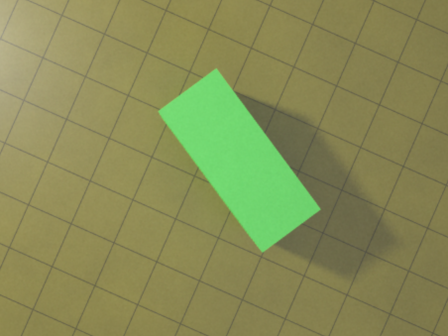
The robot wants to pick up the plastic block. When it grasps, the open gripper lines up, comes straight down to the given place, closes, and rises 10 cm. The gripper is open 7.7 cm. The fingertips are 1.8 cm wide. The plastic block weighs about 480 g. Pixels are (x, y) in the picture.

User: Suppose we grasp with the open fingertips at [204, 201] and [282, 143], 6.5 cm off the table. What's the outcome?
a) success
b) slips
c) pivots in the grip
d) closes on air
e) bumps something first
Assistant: a
